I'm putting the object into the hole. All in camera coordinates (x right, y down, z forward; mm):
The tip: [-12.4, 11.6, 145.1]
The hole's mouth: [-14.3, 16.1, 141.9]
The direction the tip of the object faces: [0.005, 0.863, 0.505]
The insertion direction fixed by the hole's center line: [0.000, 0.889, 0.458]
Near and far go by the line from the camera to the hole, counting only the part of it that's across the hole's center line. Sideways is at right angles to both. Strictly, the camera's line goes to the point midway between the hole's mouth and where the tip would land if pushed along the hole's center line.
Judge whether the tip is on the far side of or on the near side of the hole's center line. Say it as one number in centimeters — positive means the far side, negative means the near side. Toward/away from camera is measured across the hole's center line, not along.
0.5

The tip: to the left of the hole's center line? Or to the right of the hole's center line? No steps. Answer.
right

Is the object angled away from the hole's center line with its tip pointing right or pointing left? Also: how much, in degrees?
right, 1 degree

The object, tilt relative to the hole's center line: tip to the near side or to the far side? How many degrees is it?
far side, 3 degrees
